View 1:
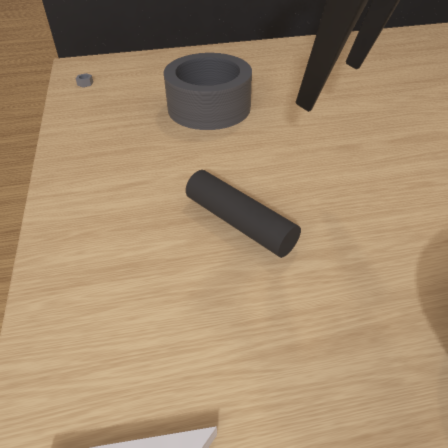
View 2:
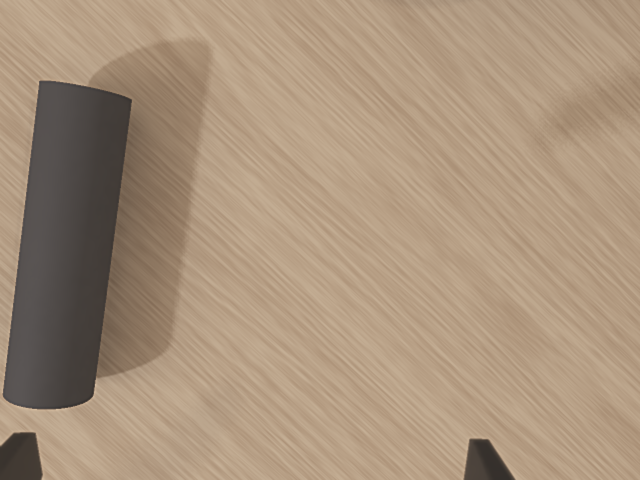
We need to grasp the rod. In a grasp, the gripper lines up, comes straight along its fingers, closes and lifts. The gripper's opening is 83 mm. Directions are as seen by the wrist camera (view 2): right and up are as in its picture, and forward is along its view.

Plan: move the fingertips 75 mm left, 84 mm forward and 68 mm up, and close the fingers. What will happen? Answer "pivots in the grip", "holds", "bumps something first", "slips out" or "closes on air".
holds
